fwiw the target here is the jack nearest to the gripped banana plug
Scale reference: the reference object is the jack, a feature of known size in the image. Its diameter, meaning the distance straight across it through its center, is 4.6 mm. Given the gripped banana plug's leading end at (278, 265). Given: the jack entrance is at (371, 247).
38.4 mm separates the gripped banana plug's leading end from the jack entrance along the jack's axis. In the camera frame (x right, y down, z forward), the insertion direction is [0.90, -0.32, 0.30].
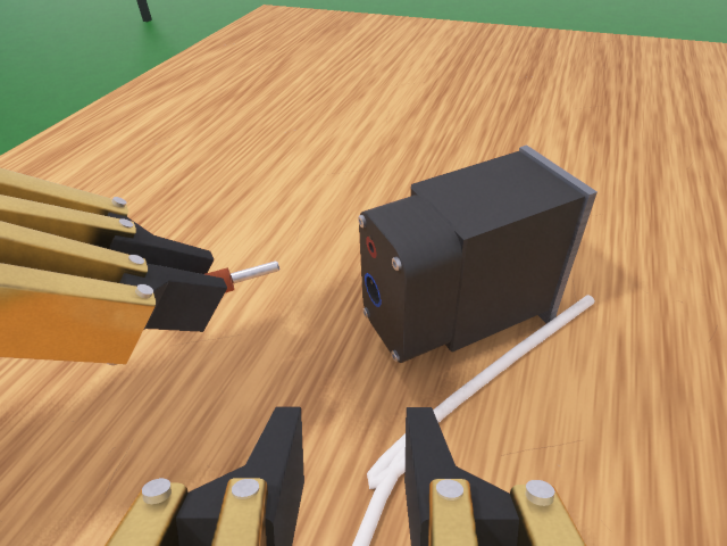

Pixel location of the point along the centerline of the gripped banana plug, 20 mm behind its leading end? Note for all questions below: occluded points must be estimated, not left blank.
(225, 280)

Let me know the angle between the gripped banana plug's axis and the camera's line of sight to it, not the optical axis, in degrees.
89°

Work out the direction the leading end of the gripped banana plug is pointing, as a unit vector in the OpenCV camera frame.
[0.95, -0.28, 0.17]

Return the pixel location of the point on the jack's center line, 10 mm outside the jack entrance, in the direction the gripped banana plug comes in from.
(348, 255)

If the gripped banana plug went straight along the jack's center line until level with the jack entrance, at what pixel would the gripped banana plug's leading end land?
(370, 234)

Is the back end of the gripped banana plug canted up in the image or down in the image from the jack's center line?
Up

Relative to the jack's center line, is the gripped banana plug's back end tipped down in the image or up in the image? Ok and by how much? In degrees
Up, 3°

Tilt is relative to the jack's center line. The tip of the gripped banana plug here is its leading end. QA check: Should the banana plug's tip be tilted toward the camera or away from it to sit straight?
The tip should be tilted 8° away from the camera.

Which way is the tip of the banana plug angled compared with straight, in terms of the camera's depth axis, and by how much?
Toward the camera, 8°

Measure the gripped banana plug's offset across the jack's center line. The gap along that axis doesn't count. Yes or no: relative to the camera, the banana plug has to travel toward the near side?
No

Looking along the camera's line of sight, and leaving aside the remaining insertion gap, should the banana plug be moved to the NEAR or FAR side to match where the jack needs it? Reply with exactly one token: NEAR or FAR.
FAR
